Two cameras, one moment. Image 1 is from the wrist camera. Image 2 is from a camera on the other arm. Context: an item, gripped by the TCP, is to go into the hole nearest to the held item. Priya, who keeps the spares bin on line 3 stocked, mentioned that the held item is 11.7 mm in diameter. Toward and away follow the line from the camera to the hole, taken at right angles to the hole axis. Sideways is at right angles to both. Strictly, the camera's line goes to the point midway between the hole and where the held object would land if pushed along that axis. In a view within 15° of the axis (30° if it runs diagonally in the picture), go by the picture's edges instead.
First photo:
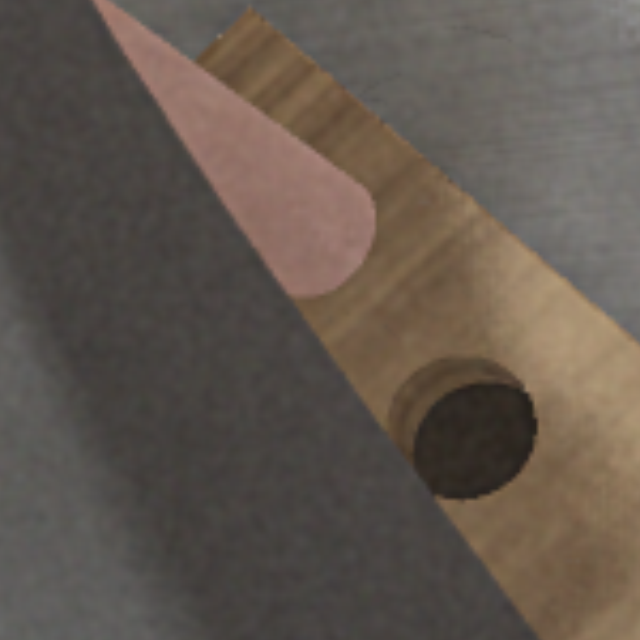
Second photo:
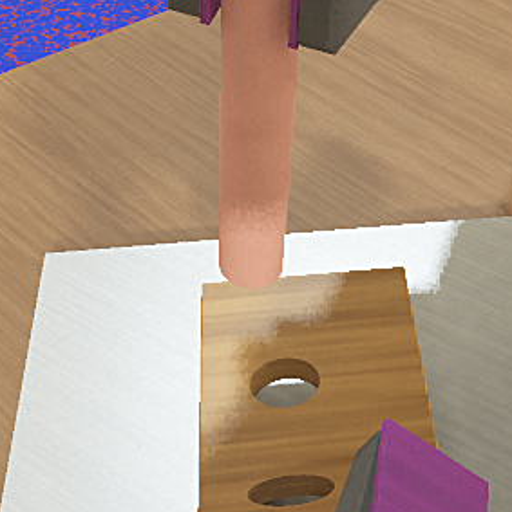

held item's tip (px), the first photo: [318, 235]
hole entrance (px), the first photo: [459, 426]
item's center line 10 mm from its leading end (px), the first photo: [244, 183]
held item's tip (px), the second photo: [251, 264]
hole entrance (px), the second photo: [284, 382]
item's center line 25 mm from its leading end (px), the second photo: [255, 164]
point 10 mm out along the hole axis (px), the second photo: [280, 347]
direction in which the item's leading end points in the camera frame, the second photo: [-0.18, 0.60, 0.78]
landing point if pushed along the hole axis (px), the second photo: [269, 389]
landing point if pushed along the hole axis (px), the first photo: [471, 391]

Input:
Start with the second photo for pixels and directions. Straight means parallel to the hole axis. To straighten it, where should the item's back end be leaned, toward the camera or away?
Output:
It should be leaned away from the camera.

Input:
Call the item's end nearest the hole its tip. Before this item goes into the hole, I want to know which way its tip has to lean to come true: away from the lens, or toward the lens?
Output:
Toward the lens

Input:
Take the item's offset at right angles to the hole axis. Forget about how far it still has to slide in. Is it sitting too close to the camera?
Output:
Yes

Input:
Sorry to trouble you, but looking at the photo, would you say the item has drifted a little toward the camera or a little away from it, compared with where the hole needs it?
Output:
toward

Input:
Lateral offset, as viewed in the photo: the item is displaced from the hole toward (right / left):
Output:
Left

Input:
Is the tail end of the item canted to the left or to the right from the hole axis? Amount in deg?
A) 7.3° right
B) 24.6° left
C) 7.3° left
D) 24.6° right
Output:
A

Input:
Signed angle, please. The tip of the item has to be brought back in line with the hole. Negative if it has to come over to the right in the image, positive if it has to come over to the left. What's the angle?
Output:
-7.3°
